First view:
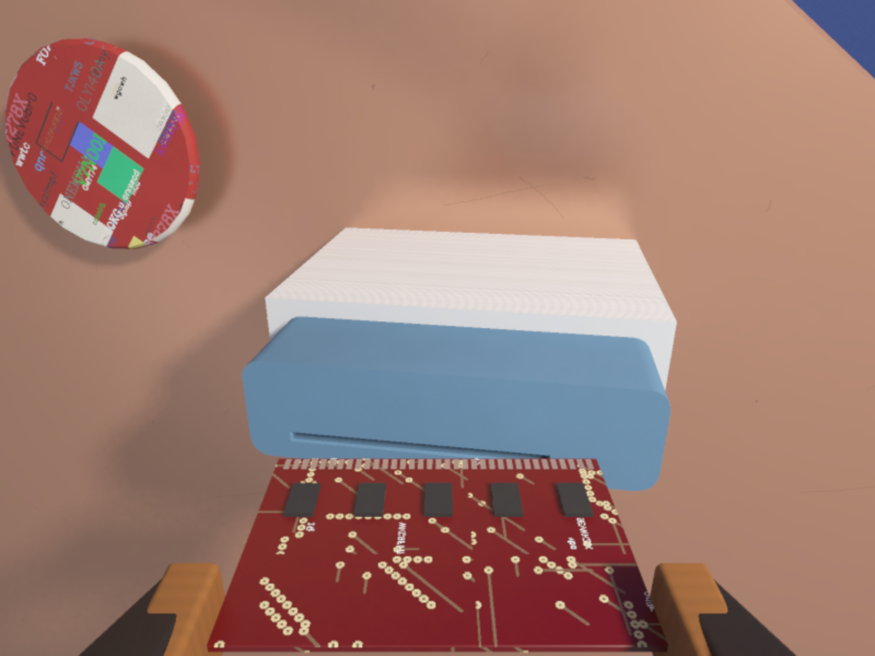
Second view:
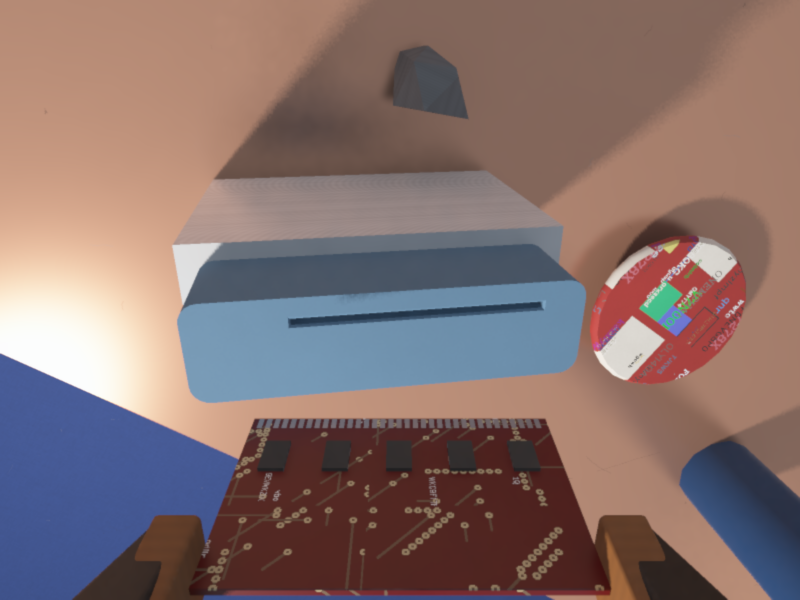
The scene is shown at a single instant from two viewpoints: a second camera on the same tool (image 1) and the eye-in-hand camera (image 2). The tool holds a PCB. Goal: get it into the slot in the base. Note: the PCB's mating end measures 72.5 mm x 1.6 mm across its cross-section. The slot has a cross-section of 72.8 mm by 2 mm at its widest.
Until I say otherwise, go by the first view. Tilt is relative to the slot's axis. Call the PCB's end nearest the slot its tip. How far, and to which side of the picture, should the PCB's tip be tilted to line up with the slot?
9° to the right

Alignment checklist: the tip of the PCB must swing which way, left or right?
right

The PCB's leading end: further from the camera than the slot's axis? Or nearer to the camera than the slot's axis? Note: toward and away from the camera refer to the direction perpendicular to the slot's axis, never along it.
Nearer
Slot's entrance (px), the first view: (416, 448)
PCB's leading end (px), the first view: (437, 461)
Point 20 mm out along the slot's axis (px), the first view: (401, 493)
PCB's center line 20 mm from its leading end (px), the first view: (437, 522)
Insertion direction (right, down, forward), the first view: [0.16, -0.40, 0.90]
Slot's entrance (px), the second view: (421, 313)
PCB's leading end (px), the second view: (399, 420)
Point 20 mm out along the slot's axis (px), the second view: (436, 348)
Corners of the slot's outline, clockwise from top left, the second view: (294, 319), (540, 302), (539, 308), (295, 325)
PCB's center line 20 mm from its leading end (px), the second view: (399, 476)
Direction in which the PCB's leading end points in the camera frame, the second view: [0.00, -0.41, 0.91]
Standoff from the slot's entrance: 26.9 mm
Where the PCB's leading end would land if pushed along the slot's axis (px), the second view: (385, 365)
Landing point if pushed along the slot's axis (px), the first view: (453, 401)

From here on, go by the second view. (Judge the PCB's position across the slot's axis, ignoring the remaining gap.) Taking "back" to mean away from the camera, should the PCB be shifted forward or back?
forward

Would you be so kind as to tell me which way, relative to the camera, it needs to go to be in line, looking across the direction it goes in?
Toward the camera
